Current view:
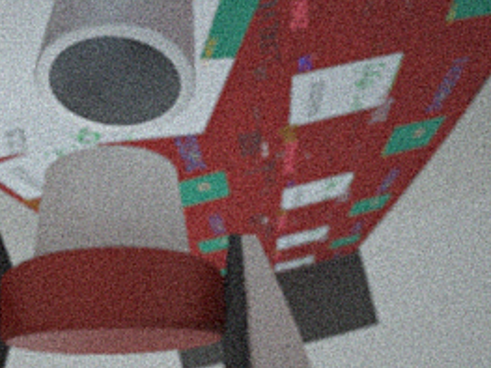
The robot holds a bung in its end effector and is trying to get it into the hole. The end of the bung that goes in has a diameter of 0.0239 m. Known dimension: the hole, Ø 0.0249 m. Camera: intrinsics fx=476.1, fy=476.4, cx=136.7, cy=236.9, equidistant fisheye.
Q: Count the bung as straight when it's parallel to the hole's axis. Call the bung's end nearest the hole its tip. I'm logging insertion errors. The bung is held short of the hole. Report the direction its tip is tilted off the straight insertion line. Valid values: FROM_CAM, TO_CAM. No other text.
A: TO_CAM

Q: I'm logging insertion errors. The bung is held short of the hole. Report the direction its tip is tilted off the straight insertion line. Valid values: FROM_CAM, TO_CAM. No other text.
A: TO_CAM

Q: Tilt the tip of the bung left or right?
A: Right

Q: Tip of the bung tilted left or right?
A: Left

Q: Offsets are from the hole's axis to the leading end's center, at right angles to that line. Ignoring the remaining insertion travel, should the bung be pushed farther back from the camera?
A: No.

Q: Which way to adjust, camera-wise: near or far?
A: Near.
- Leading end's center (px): [110, 179]
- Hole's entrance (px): [114, 85]
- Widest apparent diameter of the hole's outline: 133 px
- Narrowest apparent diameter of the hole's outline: 90 px
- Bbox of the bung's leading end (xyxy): [44, 145, 176, 205]
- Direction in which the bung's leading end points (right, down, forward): [-0.04, -0.94, 0.34]
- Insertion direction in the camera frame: [0.06, -0.91, 0.42]
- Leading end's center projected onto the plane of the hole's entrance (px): [119, 89]
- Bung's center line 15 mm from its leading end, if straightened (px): [101, 264]
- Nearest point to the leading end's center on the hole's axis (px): [103, 175]
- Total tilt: 8 degrees
